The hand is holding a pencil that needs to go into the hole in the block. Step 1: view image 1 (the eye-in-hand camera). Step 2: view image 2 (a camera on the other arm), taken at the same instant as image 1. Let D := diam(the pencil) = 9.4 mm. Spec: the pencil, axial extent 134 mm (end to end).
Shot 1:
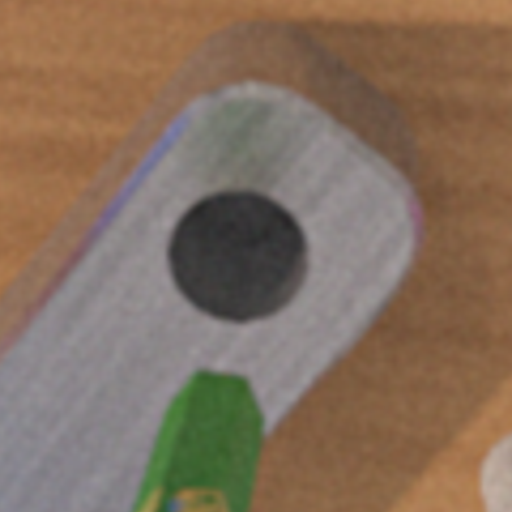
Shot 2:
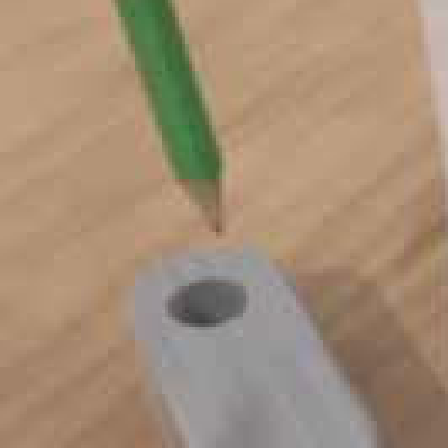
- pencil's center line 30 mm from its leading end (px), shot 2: (167, 75)
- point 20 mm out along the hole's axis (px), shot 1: (229, 333)
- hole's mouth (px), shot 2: (208, 302)

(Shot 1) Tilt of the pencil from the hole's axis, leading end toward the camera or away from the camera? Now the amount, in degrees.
away, 8 degrees

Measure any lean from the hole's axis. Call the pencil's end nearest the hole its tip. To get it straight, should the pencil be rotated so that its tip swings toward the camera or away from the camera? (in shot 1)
Toward the camera
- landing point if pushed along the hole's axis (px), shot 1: (233, 311)
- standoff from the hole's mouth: 16.7 mm
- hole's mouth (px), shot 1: (238, 257)
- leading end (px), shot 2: (220, 235)

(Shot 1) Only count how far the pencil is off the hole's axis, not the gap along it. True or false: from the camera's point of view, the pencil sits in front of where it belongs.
False

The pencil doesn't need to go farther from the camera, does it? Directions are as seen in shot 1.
No, it doesn't.
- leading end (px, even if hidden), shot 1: (225, 376)
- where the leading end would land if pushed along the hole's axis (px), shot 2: (233, 313)

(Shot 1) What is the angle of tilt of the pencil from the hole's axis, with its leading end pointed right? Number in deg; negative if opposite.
+2

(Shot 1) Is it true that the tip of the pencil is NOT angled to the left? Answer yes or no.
yes
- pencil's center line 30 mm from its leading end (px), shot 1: (201, 470)
